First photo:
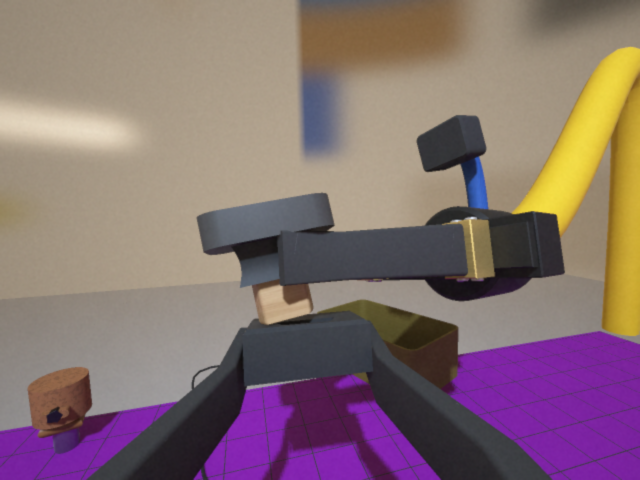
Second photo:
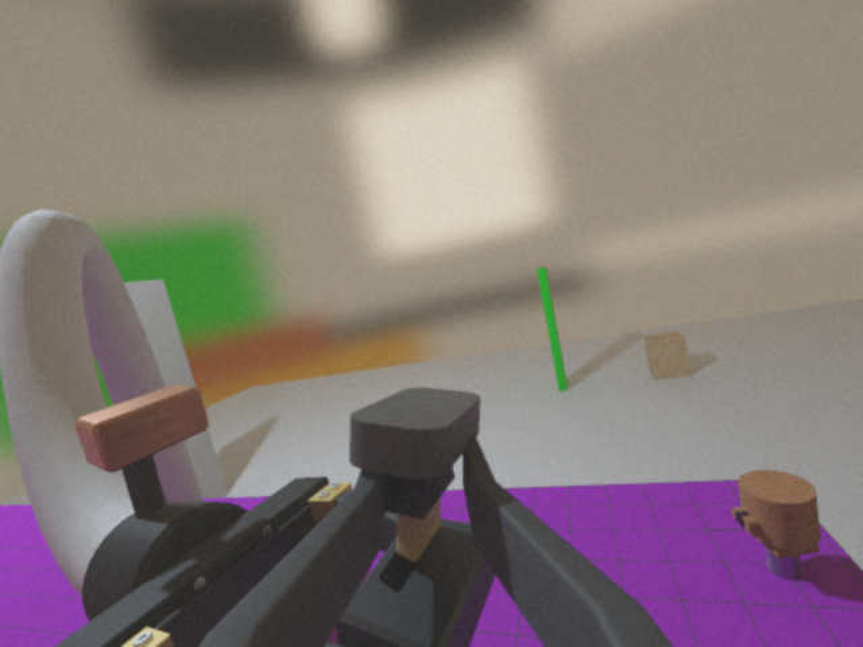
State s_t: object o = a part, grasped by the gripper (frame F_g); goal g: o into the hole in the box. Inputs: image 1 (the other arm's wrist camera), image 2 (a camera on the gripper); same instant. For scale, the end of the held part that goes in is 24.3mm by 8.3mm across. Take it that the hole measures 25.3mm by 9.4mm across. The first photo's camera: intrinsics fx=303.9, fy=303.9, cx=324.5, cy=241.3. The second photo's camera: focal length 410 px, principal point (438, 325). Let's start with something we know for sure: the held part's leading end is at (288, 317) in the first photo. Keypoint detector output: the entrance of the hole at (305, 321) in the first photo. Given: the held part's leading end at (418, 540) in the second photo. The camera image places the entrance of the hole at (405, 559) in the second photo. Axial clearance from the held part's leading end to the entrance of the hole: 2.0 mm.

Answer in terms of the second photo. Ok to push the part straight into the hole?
No. Tilt the part's tail end 4° left and 8° to the near side, pivoting on its tip. Twist it 4° clockwise, as seen from its tail end. Move the part 0.005 m left and 0.006 m to the near side. Then guide it straight in.

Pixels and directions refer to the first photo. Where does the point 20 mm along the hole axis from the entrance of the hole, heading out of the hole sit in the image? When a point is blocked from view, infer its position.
(303, 274)

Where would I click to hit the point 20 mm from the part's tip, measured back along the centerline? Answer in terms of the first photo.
(278, 271)

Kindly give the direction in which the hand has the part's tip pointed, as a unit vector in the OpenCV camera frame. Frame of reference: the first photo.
[0.22, 0.97, -0.07]

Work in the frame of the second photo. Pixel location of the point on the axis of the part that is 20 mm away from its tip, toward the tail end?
(420, 483)

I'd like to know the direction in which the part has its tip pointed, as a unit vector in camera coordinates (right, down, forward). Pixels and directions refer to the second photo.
[-0.03, 1.00, 0.05]

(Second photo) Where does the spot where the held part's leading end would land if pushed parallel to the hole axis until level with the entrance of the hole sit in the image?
(418, 545)

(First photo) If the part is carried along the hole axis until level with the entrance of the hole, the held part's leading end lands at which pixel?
(288, 322)

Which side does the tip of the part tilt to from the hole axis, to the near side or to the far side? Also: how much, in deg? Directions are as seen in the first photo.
1° to the far side

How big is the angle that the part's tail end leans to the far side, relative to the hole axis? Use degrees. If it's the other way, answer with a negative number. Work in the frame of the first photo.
-1

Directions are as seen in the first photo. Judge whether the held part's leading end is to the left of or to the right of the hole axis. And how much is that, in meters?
0.007 m left

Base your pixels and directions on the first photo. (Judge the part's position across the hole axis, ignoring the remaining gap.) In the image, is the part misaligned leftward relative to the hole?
Yes
